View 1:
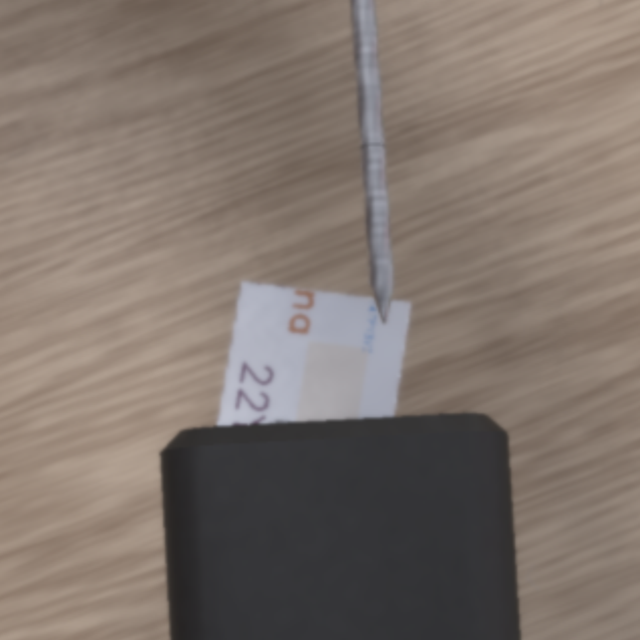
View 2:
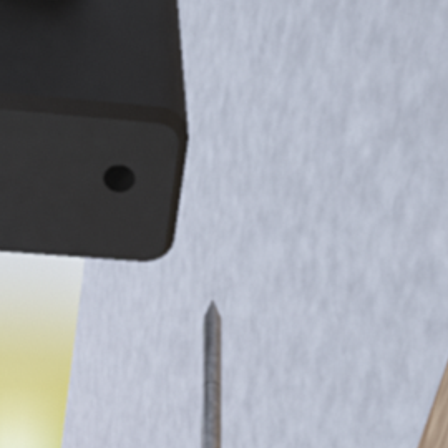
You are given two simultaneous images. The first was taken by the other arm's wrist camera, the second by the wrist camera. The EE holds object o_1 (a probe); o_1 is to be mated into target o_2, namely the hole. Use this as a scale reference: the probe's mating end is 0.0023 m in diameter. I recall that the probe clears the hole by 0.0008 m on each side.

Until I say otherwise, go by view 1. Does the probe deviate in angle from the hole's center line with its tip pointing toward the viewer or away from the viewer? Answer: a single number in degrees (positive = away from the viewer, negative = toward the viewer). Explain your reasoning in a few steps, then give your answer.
Tip at x=384, y=323
20 mm back along its center line: x=369, y=97
If it were straight, that would be at x=371, y=101
The difference has a component of 5.4 px toward the viewer
At about 3.82 px/mm, that's 5.4 / 3.82 = 1.4 mm
Its tail end leans asin(1.4 / 20) = 4° that way, so its tip points away from the viewer
Answer: 4
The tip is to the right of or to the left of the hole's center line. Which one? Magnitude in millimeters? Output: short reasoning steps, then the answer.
Tip at x=384, y=323, hole at x=299, y=447
Gap along the axis ≈ 11.7 mm
Pushed straight in, it lands at x=392, y=454
Its miss has a component of 92.3 px to the right
Scale that way ≈ 11.89 px/mm
Offset = 92.3 / 11.89 = 7.8 mm
Answer: 7.8 mm right
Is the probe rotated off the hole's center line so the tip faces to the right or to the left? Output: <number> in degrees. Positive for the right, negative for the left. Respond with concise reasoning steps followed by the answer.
Tip at x=384, y=323
20 mm back along its center line: x=369, y=97
If it were straight, that would be at x=371, y=101
The difference has a component of 2.5 px to the left
At about 11.25 px/mm, that's 2.5 / 11.25 = 0.2 mm
Its tail end leans asin(0.2 / 20) = 1° that way, so its tip points to the right
Answer: 1
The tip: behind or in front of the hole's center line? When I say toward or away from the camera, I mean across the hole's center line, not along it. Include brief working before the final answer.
View 1: tip at x=384, y=323, hole at x=299, y=447
View 2: tip at x=212, y=301, hole at x=119, y=178
Let g be the gap along the axis, d the offset away from view 1's camera, and s the offset to the right in view 1
s ≈ 7.8 mm
In view 1 it looks 10.6 mm out along the axis: 1.0 g - 0.08 d = 10.6
In view 2 it looks 11.4 mm across the axis (right is positive): 0.99 d - 0.14 s = 11.4
Solving: g = 11.6 mm, d = 12.6 mm
Answer: behind
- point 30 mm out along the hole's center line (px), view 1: x=277, y=75
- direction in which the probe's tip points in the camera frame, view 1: [0.07, 1.00, 0.05]
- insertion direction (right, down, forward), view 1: [0.06, 1.00, -0.02]
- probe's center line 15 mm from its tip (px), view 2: x=211, y=385
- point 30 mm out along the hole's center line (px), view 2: x=123, y=349
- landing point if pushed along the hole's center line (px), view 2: x=207, y=240
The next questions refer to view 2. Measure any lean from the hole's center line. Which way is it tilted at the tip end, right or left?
right
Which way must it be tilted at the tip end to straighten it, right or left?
left
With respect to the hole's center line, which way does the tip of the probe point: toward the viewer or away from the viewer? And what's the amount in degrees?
1° away
